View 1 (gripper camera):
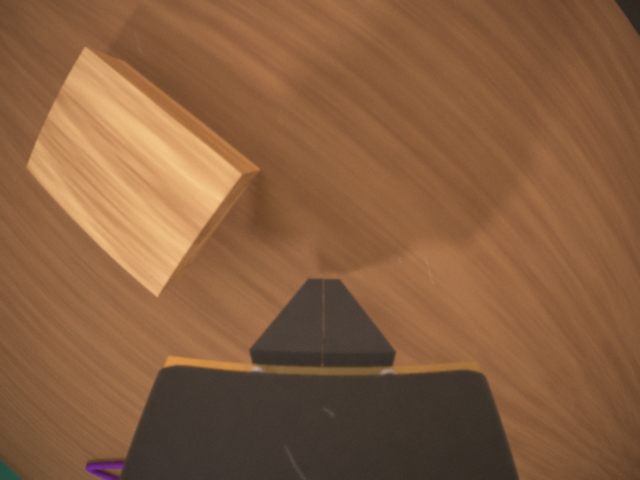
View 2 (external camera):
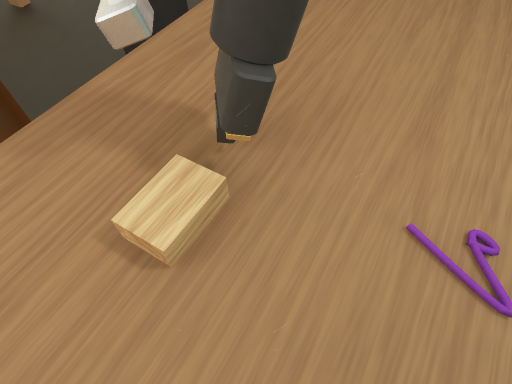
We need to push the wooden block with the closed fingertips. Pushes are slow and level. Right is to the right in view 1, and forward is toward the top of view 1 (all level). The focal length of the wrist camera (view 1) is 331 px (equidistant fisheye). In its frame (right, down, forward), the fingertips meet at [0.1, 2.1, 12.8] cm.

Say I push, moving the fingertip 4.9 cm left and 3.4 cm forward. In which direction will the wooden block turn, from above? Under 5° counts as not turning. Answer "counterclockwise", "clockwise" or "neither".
neither

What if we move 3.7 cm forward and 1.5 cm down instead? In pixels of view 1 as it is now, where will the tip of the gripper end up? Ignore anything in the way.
[324, 193]

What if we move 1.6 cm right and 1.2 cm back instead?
[362, 320]

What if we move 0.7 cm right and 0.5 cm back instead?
[341, 305]

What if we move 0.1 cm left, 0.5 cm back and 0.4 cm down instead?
[320, 302]
